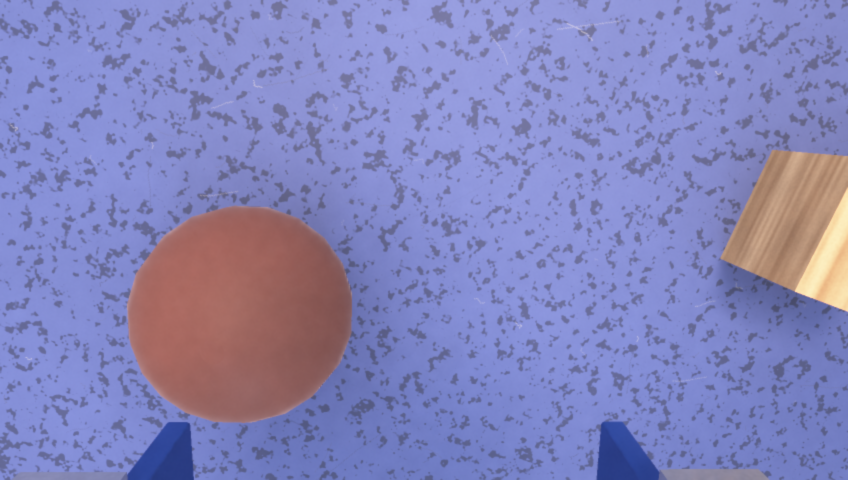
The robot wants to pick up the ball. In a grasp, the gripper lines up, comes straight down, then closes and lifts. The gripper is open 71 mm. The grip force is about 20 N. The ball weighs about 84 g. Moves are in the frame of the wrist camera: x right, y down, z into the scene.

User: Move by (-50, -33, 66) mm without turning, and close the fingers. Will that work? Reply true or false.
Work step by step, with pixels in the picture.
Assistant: Open fingertips: (108, 266) and (357, 268)
Their height above the table: 37 mm
Way in: clear.
The fingers overlap it by 26 mm from their tips.
Width at the pads: 61 mm
Once gripped, the pads press on it about 20° from head-on.
Weight: about 84 g
Center of mass: (246, 312), 15 mm horizontally from the middle of where it's gripped
The pads can hold that.
Answer: true
